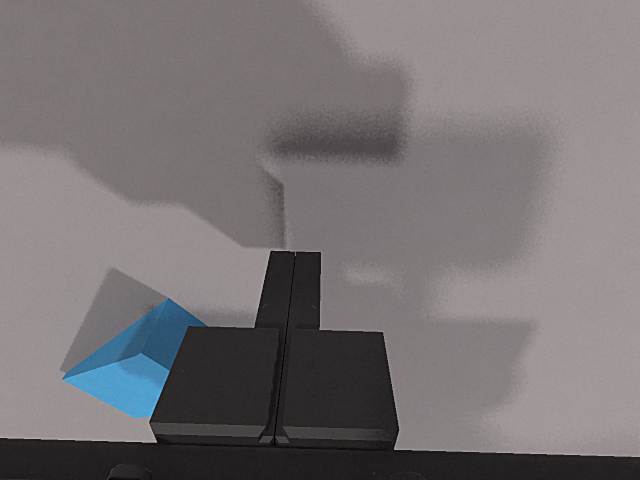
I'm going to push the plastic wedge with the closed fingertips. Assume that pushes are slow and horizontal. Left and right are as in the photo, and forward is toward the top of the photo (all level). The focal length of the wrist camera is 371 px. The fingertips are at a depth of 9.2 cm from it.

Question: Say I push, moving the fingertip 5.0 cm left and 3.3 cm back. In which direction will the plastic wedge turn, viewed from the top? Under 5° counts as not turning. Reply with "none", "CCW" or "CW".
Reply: CCW

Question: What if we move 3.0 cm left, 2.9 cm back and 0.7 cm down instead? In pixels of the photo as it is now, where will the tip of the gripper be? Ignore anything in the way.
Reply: (202, 338)
